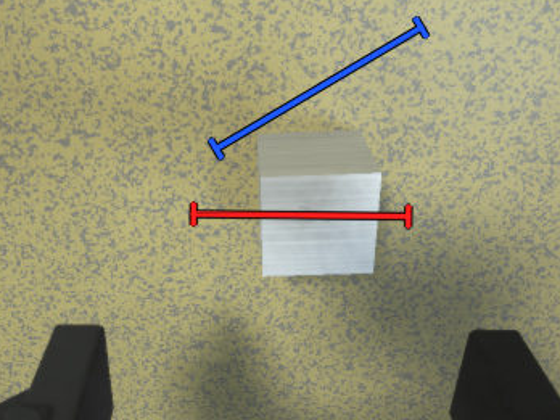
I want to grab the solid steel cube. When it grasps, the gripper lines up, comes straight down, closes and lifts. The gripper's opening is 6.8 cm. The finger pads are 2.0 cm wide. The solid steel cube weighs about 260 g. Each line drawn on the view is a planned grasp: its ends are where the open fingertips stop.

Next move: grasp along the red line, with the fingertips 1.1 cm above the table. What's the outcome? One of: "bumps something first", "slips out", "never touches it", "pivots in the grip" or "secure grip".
secure grip
